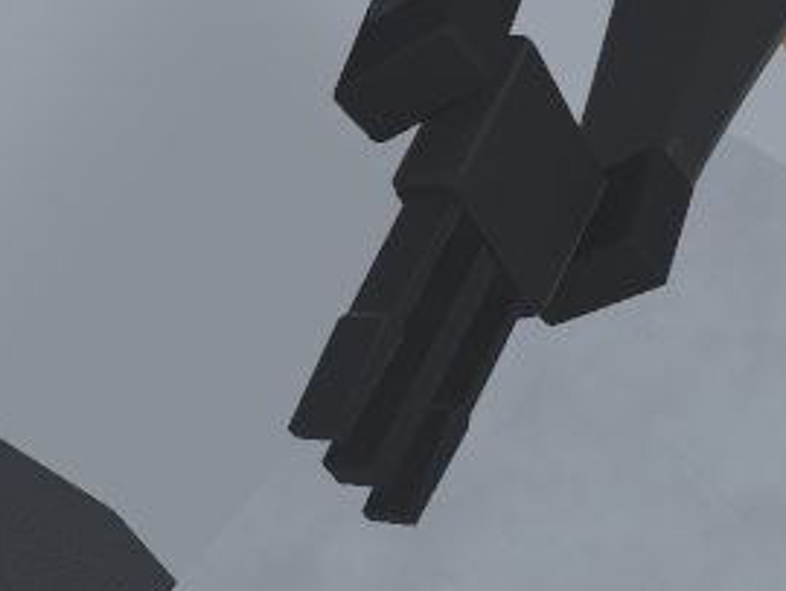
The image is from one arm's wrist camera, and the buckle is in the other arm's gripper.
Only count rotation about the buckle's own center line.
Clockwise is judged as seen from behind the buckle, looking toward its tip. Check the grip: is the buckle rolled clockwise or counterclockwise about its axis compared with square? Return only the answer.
counterclockwise
